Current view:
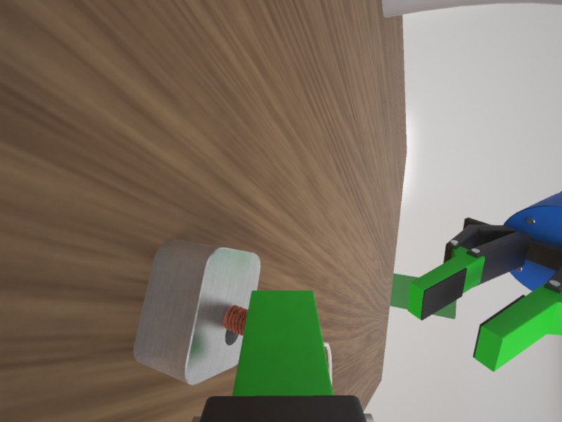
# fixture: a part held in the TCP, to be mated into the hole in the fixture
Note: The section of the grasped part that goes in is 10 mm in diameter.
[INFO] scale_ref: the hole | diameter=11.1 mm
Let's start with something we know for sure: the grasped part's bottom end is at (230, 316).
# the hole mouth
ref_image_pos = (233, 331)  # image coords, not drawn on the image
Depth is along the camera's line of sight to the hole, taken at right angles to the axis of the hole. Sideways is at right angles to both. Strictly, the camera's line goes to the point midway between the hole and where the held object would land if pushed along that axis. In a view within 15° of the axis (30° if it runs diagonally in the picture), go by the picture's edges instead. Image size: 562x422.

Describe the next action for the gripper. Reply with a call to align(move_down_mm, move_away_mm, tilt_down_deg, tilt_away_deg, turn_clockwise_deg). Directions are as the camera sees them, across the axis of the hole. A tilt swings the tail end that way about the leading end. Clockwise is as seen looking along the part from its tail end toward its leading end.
align(5.1, 6.6, -5, -3, 0)
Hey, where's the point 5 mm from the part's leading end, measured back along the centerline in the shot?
(240, 320)
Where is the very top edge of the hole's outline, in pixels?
(237, 317)
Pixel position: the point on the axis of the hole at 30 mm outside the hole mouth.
(300, 352)
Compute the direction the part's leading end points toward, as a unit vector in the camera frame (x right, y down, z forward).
[-0.89, -0.17, 0.42]
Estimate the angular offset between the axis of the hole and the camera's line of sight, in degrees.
60
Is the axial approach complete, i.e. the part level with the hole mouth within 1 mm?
yes
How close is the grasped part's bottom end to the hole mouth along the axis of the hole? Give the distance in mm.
0.6 mm
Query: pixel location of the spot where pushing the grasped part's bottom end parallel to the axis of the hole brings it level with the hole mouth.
(229, 316)
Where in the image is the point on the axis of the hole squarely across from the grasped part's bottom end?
(234, 331)
